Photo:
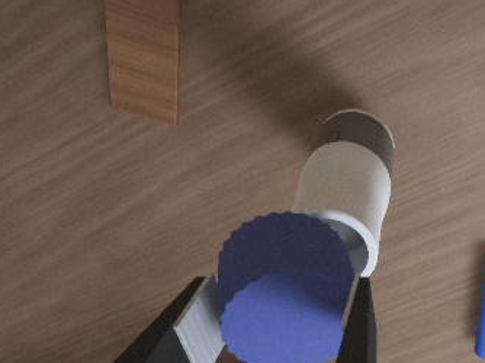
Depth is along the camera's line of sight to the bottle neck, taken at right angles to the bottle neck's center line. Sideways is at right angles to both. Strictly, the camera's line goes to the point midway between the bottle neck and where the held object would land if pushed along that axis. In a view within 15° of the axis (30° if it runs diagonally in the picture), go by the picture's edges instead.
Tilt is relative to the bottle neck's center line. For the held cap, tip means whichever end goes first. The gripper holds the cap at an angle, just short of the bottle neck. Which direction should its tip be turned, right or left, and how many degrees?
Right, 18 degrees
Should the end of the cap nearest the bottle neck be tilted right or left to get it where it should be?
right
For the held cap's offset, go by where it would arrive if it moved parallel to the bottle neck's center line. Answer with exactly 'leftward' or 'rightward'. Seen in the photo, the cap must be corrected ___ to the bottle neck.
rightward
